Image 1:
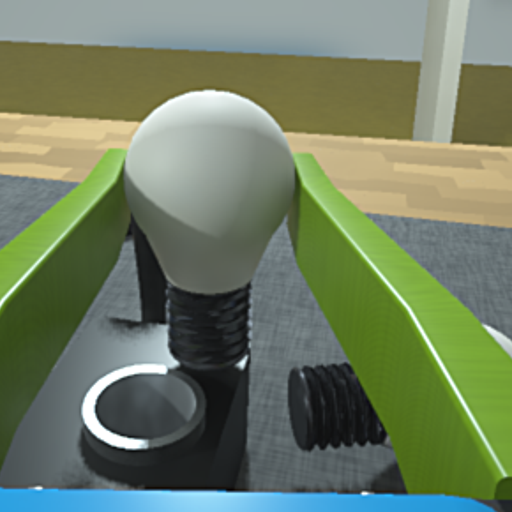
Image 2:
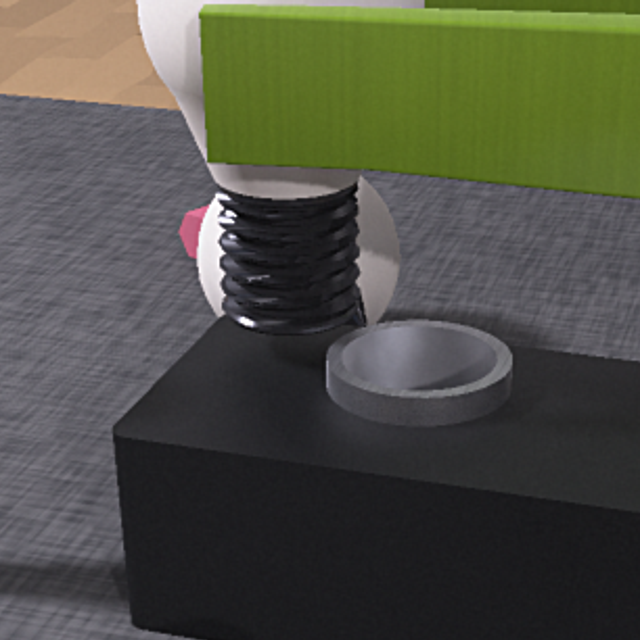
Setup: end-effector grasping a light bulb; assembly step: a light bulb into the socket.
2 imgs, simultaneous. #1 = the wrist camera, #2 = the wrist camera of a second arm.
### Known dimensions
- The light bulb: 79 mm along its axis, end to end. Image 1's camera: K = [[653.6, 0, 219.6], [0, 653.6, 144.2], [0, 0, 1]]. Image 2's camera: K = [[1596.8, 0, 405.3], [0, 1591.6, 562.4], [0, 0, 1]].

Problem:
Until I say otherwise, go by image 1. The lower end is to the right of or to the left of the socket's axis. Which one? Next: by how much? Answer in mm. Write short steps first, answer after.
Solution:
Lower end at (209,346), socket at (145,403)
Gap along the axis ≈ 1.2 mm
Pushed straight in, it lands at (209,350)
Its miss has a component of 63.7 px to the right
Scale that way ≈ 3.47 px/mm
Offset = 63.7 / 3.47 = 18.4 mm
Answer: right, 18.4 mm

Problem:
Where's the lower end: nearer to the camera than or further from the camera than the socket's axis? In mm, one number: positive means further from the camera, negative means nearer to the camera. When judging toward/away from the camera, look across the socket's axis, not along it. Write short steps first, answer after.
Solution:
Image 1: lower end at (209,346), socket at (145,403)
Image 2: lower end at (291,309), socket at (419,357)
Let g be the gap along the axis, d the offset away from image 1's camera, and s the offset to the right in image 1
s ≈ 18.4 mm
In image 1 it looks 14.9 mm out along the axis: 0.78 g + 0.63 d - 0.04 s = 14.9
In image 2 it looks -23.9 mm across the axis (right is positive): -1.0 d - 0.02 s = -23.9
Solving: g = 1.0 mm, d = 23.5 mm
Answer: 23.5
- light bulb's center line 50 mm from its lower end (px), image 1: (209,195)
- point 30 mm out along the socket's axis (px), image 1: (143,305)
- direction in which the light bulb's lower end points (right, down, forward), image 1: [-0.01, 0.95, 0.30]
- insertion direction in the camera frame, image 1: [-0.02, 0.95, 0.30]
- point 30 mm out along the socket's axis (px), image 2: (422,192)
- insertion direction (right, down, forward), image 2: [-0.01, 0.85, 0.53]
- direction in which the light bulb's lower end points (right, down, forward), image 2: [-0.01, 0.84, 0.54]
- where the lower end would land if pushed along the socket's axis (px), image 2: (291,315)
